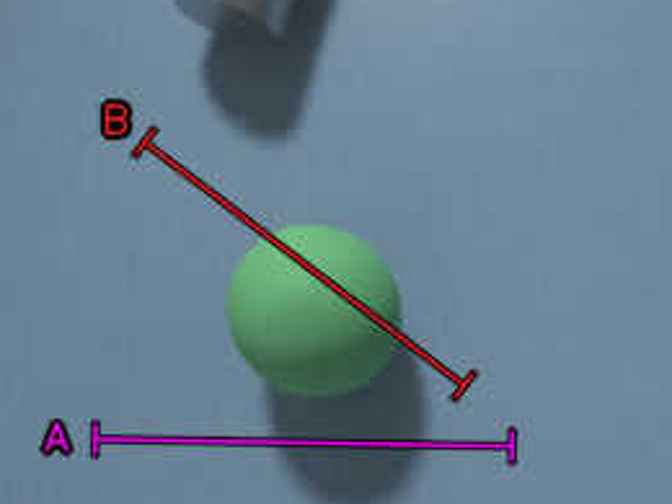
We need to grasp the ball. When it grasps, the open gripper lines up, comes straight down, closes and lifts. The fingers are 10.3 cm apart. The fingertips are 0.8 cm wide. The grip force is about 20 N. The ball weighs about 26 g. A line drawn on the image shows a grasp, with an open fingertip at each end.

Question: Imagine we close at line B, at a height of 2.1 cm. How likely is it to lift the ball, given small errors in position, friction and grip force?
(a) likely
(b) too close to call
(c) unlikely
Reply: a
